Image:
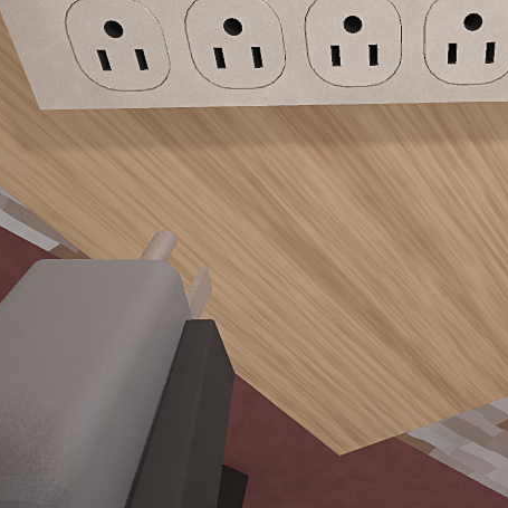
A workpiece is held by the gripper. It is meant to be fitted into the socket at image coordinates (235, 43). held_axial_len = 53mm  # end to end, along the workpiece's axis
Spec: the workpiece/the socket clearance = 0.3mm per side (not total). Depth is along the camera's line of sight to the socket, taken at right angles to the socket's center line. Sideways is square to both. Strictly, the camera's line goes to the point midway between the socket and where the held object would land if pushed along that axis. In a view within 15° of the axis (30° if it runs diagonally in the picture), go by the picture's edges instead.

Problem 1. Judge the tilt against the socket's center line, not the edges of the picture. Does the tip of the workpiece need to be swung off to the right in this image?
No.
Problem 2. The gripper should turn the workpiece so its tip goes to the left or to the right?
So the tip goes to the left.
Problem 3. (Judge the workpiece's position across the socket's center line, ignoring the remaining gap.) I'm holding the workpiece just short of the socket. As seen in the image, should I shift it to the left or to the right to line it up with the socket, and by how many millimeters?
To the left, 12 mm
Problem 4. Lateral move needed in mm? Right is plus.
-12 mm
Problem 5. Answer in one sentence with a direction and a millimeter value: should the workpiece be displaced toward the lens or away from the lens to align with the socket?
It should be displaced 9 mm toward the lens.
